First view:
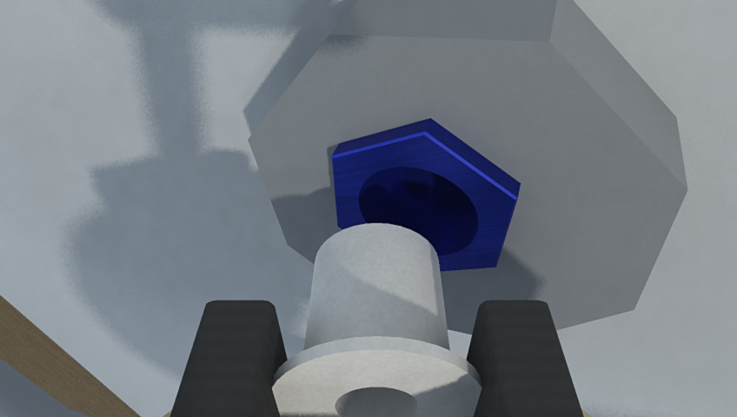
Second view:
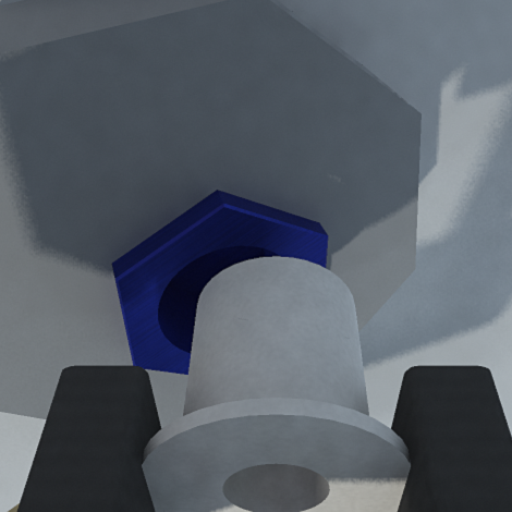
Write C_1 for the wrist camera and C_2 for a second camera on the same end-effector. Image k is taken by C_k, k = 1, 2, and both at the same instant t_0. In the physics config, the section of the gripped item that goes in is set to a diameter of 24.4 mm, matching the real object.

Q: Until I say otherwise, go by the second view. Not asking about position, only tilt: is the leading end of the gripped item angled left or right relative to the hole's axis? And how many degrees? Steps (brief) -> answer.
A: Leading end at (276, 314)
20 mm back along its center line: (276, 429)
If it were straight, that would be at (325, 416)
The difference has a component of 50.2 px left
At about 7.71 px/mm, that's 50.2 / 7.71 = 6.5 mm
Its rear end leans asin(6.5 / 20) = 19° that way, so its leading end points right
So: 19° right

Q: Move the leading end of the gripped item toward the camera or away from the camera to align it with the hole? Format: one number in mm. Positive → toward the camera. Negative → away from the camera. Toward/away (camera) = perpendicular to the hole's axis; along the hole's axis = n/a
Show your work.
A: The second view: leading end at (276, 314), hole at (229, 304)
The first view: leading end at (376, 267), hole at (416, 214)
Let g be the gap along the axis, d the offset away from the second view's camera, and s the offset to the right in the second view
s ≈ 6.2 mm
In the second view it looks 4.1 mm out along the axis: 0.7 g + 0.71 d - 0.03 s = 4.1
In the first view it looks 12.5 mm out along the axis: 0.75 g - 0.6 d + 0.29 s = 12.5
Solving: g = 10.7 mm, d = -4.5 mm
So: -4.5

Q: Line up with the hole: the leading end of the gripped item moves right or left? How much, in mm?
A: 6.2 mm left

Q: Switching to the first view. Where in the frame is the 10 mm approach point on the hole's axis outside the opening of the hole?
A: (402, 252)

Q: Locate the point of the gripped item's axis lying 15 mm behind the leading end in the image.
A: (376, 333)

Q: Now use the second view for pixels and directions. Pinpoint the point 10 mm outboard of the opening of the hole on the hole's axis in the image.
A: (246, 345)

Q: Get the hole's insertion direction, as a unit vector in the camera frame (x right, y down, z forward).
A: [-0.32, -0.59, 0.75]

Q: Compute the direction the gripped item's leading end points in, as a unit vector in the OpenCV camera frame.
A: [0.00, -0.67, 0.74]

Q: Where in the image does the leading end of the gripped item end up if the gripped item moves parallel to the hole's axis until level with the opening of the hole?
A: (256, 272)

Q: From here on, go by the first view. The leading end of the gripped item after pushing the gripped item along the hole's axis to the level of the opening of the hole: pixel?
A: (392, 228)

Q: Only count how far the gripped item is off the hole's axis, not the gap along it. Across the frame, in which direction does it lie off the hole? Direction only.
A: left

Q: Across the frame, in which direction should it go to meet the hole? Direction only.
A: right
